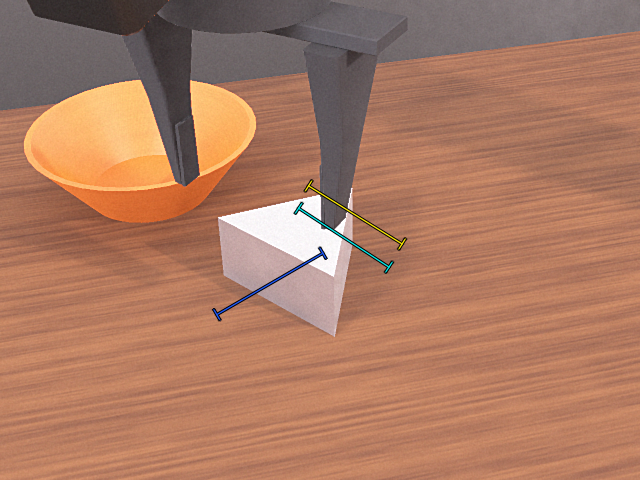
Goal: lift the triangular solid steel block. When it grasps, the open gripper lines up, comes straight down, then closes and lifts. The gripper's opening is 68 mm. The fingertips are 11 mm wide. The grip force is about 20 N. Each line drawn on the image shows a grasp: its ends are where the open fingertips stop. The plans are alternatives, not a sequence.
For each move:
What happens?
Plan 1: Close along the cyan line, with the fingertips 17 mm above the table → It slips out of the fingers as they lift.
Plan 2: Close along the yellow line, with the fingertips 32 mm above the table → It slips out of the fingers as they lift.
